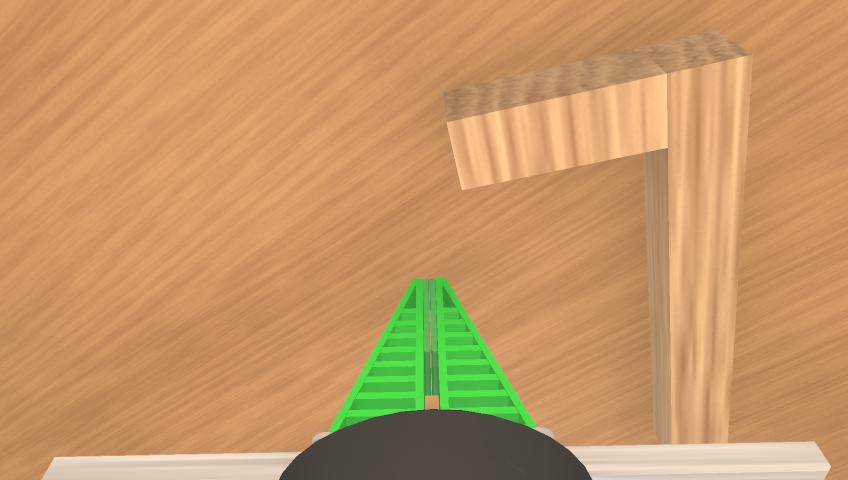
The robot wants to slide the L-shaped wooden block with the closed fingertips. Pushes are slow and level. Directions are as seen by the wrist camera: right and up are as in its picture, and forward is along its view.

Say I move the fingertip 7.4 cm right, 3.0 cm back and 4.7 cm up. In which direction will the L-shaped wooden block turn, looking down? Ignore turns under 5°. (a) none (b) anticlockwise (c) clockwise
c
